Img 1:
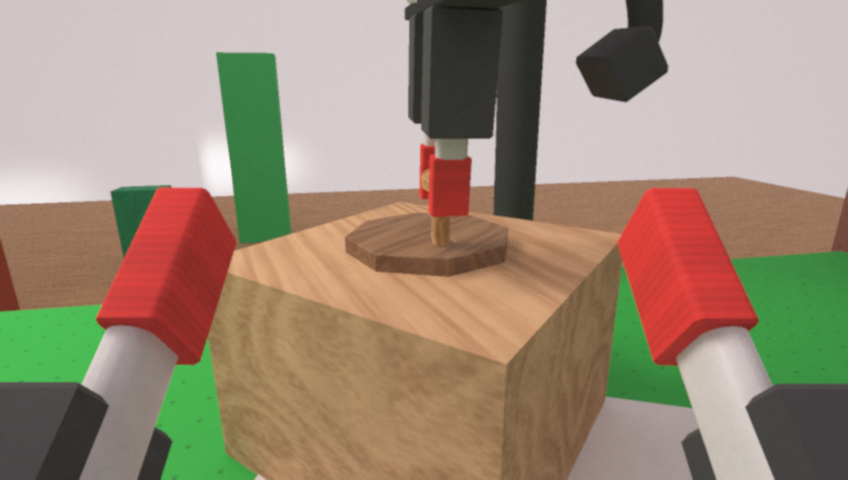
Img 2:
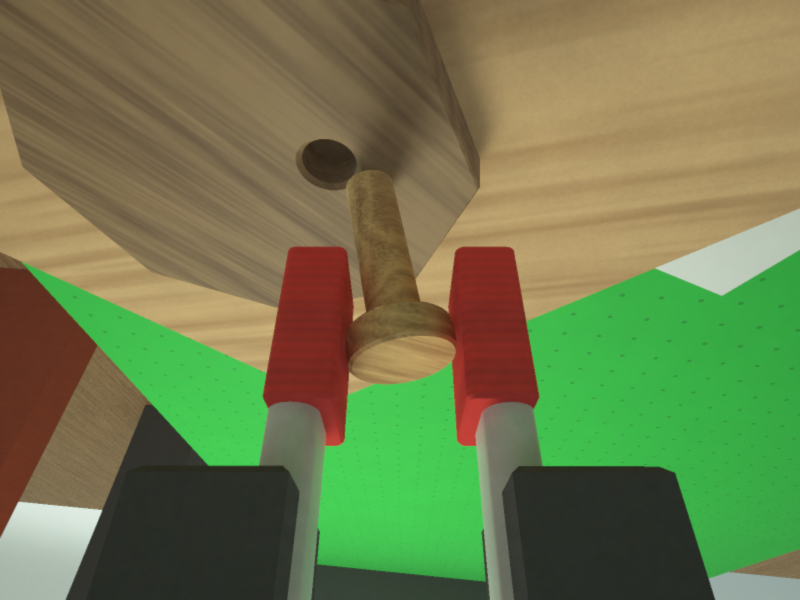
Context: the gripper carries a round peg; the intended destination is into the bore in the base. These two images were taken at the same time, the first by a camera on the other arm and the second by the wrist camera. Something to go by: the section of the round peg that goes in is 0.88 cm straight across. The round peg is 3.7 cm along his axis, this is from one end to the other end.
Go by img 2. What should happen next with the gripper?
Swing the round peg's rear end 16° to the left, pivoting on its tip. Move the round peg 7.9 mm to the left and 1.0 mm nearer to the camera. Then guide it straight in.
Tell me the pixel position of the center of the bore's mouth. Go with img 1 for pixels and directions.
(443, 240)
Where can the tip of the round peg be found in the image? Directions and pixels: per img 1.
(440, 242)
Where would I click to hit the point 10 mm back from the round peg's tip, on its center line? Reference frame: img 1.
(440, 225)
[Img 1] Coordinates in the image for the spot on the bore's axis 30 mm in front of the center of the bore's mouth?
(443, 181)
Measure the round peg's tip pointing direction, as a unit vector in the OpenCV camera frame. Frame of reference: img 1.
[0.03, 0.85, 0.53]
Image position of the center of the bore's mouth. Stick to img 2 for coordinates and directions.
(328, 165)
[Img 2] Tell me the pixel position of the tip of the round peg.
(368, 184)
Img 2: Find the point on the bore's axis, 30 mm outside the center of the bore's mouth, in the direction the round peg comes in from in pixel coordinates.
(293, 297)
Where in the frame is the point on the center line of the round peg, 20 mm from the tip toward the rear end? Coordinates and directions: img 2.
(386, 271)
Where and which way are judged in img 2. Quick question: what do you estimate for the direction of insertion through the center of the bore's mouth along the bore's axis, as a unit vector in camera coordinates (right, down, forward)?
[0.09, -0.81, 0.58]
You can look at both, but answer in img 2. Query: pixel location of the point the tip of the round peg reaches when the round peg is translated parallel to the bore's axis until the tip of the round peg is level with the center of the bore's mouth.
(369, 180)
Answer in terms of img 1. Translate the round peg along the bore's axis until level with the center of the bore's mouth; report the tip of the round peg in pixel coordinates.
(440, 245)
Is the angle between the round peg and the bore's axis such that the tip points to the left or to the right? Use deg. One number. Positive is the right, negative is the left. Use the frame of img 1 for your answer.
1
